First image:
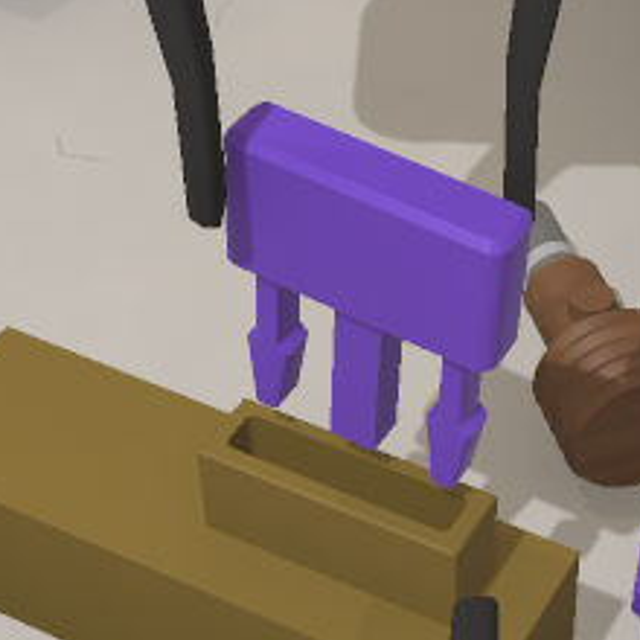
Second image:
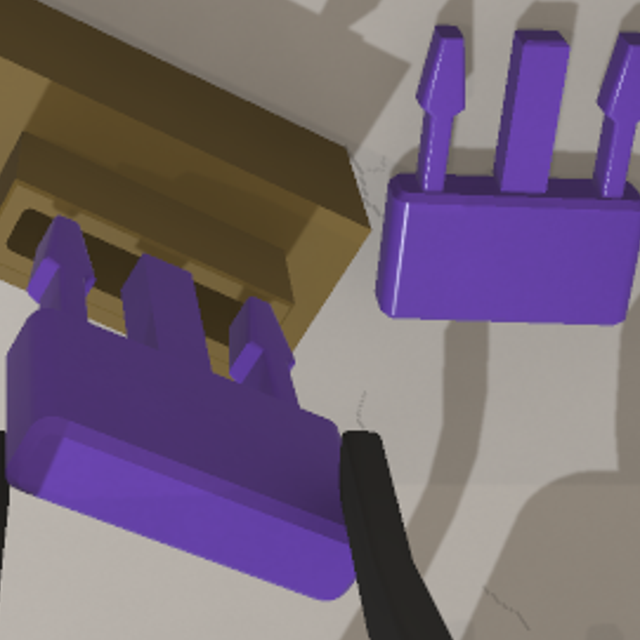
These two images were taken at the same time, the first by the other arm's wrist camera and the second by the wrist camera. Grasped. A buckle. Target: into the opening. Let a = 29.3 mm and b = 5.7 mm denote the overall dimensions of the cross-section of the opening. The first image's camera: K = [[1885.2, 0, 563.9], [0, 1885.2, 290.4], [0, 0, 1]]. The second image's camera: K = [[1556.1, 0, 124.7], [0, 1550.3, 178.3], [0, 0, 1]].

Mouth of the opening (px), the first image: (345, 471)
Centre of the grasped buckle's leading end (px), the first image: (363, 430)
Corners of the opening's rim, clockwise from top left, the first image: (250, 413), (470, 500), (447, 533), (223, 444)
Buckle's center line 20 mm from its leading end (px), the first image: (370, 305)
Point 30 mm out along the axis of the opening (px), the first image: (335, 275)
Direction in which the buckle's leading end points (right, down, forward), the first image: [-0.11, 0.72, 0.69]
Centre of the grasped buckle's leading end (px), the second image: (155, 279)
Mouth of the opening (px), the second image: (136, 281)
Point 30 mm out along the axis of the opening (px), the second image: (138, 440)
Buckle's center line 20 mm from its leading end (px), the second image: (174, 388)
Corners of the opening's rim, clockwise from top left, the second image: (25, 205), (267, 313), (242, 353), (3, 247)
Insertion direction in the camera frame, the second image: [0.00, -0.43, 0.90]
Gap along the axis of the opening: 4 mm
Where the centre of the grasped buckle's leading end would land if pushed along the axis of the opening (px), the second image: (155, 260)
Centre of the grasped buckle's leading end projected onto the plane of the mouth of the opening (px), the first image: (364, 455)

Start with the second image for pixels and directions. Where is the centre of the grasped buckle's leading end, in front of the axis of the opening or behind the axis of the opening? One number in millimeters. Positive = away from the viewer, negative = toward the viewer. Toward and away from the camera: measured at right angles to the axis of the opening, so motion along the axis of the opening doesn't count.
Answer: -3

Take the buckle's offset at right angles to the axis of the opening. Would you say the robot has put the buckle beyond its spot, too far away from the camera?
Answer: No

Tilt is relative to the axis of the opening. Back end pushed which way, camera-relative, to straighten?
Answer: Toward the camera.

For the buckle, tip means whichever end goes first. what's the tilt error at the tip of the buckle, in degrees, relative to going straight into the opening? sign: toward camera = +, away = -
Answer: +2°

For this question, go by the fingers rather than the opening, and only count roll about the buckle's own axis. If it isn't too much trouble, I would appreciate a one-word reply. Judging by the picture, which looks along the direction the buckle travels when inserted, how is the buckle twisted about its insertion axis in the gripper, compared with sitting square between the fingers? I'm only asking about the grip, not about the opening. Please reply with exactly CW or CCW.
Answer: CW

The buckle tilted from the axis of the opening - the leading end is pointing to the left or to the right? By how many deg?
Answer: 4° left

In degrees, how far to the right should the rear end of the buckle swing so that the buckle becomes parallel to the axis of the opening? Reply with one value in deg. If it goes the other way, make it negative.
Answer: -4

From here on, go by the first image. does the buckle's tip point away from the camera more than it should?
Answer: yes

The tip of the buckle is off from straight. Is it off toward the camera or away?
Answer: away
